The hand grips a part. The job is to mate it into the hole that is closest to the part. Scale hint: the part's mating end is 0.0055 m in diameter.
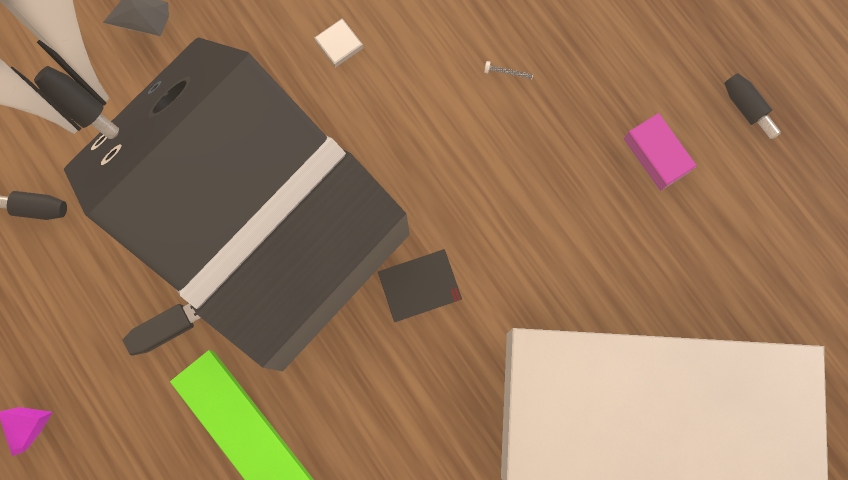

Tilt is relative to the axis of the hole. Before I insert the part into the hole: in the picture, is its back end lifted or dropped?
Dropped
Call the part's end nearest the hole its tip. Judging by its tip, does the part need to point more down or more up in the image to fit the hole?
down
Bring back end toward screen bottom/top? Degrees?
Toward screen top, 2°
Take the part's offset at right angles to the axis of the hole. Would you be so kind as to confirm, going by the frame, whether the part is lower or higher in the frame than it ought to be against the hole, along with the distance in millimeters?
Higher, 7 mm
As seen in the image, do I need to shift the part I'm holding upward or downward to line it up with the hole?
downward
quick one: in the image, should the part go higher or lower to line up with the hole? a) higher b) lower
b
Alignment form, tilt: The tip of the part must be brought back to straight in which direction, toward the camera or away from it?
The tip must be brought back 7° toward the camera.
